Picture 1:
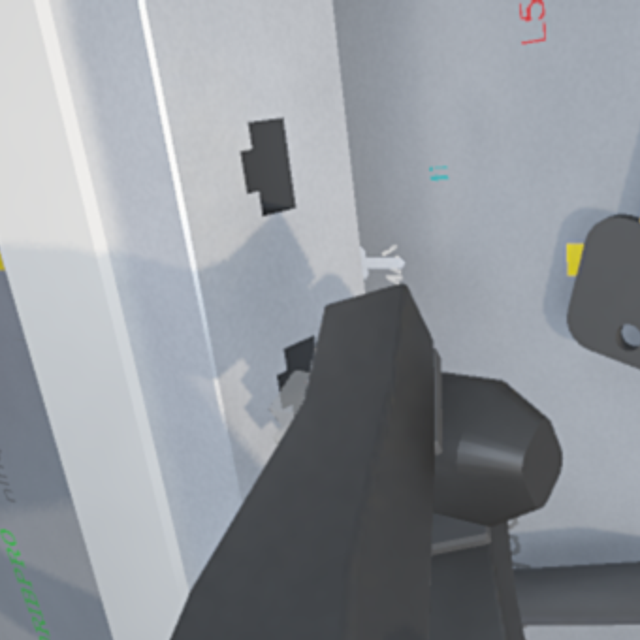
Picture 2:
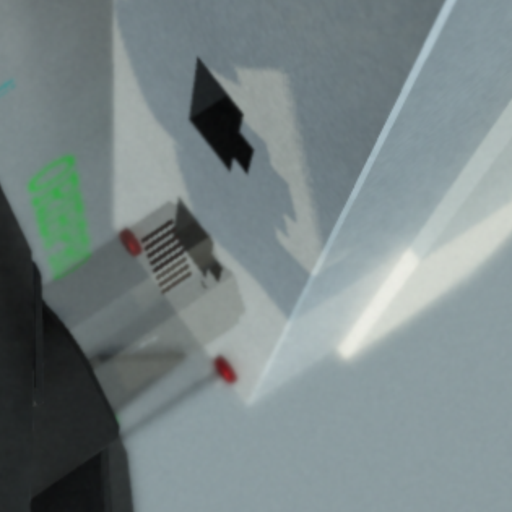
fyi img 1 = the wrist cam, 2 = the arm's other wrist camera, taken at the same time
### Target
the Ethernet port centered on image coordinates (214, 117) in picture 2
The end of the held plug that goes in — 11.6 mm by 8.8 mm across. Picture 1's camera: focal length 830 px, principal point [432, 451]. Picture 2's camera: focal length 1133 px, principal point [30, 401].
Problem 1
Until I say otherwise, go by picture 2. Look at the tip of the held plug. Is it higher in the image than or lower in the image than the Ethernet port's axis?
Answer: Lower
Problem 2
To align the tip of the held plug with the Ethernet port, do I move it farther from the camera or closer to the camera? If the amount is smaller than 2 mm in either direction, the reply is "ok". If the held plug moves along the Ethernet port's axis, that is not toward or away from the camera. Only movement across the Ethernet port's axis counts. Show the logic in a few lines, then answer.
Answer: Picture 2: tip at [206, 261], Ethernet port at [214, 117]
Picture 1: tip at [300, 417], Ethernet port at [304, 379]
Let g be the gap along the axis, d the offset away from picture 2's camera, and s the offset downward in picture 2
s ≈ 10.8 mm
In picture 2 it looks 7.1 mm out along the axis: 0.94 g + 0.33 d - 0.02 s = 7.1
In picture 1 it looks 5.0 mm across the axis (down is positive): -0.99 d + 0.12 s = 5.0
Solving: g = 9.1 mm, d = -3.7 mm
Answer: Farther
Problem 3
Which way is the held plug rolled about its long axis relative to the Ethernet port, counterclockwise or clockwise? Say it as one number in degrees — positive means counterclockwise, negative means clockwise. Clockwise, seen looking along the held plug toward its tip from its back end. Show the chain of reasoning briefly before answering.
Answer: Across its tip, its midline runs from [180, 238] to [234, 286]
Matched to the Ethernet port, that would run from [178, 224] to [236, 299]
So it's rolled about 30° counterclockwise
Answer: 30
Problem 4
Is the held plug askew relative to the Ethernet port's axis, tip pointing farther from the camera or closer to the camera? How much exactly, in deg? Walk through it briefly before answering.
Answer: If it were straight, the held plug would be seen about 75° from end-on
It's seen about 75° from end-on
Its back end leans 75 - 75 = 0°
Answer: 0°
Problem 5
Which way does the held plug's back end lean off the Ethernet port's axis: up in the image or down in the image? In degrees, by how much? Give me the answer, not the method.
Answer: 1° down
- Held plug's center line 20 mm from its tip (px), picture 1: [422, 440]
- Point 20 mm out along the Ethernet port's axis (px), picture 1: [414, 397]
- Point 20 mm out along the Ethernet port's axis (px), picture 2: [36, 231]
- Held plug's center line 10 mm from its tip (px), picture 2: [116, 322]
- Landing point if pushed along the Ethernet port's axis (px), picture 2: [288, 208]
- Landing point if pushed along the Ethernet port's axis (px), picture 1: [252, 407]
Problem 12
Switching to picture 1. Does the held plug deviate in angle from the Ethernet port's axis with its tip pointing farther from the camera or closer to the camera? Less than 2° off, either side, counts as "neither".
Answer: neither
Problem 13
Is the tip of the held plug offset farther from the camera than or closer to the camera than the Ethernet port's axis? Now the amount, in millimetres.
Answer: 10.1 mm closer
